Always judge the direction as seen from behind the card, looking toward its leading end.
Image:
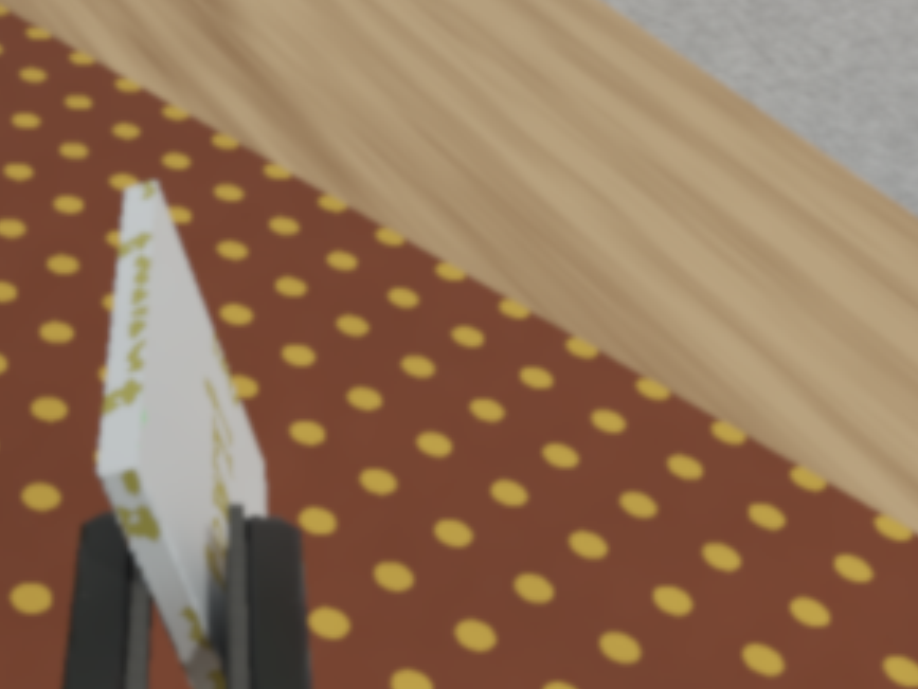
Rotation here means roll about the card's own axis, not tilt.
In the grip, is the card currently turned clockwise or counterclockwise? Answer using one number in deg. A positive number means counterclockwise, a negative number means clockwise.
19
